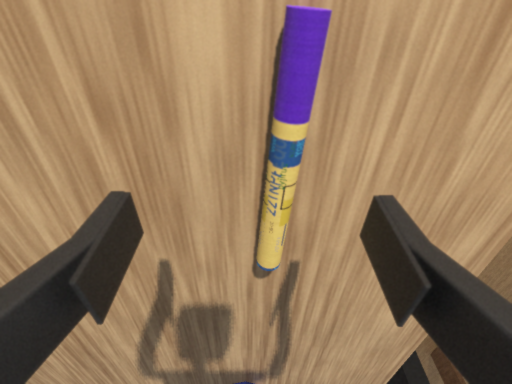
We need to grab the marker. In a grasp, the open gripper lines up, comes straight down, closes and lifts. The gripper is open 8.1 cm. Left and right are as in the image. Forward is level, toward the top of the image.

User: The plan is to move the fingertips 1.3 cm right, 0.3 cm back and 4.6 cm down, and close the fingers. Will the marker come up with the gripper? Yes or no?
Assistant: Yes

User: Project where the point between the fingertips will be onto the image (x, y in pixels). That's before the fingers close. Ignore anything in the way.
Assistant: (279, 157)
